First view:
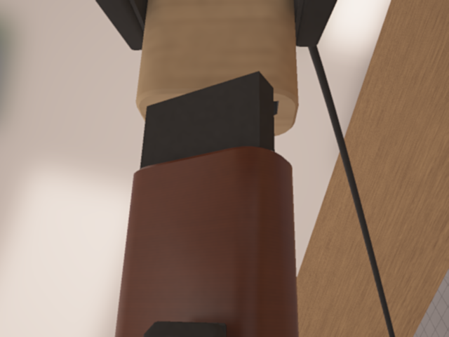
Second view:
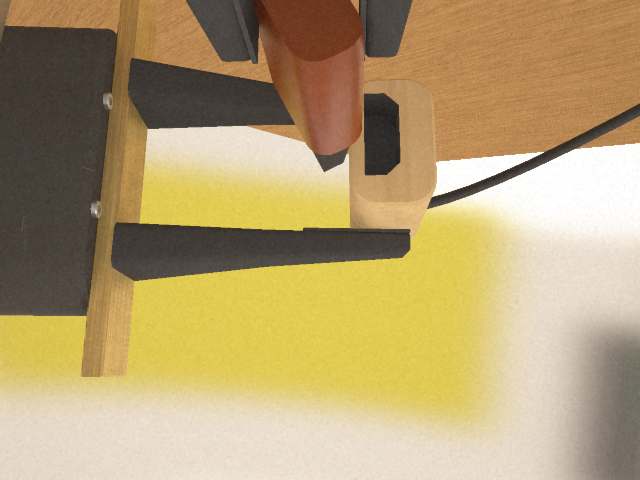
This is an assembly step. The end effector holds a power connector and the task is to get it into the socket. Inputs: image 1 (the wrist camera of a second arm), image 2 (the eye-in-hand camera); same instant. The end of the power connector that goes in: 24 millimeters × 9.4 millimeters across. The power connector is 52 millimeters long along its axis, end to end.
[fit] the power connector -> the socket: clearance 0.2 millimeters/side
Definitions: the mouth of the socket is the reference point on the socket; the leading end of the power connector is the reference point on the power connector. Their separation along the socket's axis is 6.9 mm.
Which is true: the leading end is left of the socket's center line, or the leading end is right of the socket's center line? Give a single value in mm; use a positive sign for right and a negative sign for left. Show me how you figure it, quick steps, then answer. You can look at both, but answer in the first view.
Leading end at (212, 101), socket at (225, 112)
Gap along the axis ≈ 6.9 mm
Pushed straight in, it lands at (213, 69)
Its miss has a component of 12.6 px left
Scale that way ≈ 4.69 px/mm
Offset = 12.6 / 4.69 = 2.7 mm
=> -2.7
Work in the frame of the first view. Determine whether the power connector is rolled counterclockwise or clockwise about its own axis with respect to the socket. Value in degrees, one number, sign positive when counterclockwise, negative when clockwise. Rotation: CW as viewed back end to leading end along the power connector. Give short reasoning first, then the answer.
Across its leading end, its midline runs from (162, 115) to (271, 83)
Matched to the socket, that would run from (149, 101) to (276, 100)
So it's rolled about 27° counterclockwise
=> 27
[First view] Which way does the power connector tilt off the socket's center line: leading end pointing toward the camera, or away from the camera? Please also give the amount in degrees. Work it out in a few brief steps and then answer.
Leading end at (212, 101)
30 mm back along its center line: (205, 265)
If it were straight, that would be at (205, 265)
The difference has a component of 0.0 px away from the camera
At about 0.78 px/mm, that's 0.0 / 0.78 = 0.0 mm
Its back end leans asin(0.0 / 30) = 0° that way
=> 0 degrees
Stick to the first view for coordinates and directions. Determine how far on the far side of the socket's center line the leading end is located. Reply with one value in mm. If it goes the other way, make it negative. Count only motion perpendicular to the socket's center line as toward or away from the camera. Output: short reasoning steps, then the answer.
The first view: leading end at (212, 101), socket at (225, 112)
The second view: leading end at (319, 127), socket at (381, 133)
Let g be the gap along the axis, d the offset away from the first view's camera, and s the offset to the right in the first view
s ≈ -2.7 mm
In the first view it looks -2.0 mm out along the axis: 0.87 g + 0.49 d + 0.01 s = -2.0
In the second view it looks -16.5 mm across the axis (right is positive): 1.0 d - 0.03 s = -16.5
Solving: g = 7.1 mm, d = -16.6 mm
=> -16.6
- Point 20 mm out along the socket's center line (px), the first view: (222, 194)
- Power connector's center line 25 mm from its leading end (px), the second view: (312, 77)
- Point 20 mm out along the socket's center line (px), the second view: (386, 97)
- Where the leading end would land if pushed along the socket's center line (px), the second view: (320, 138)
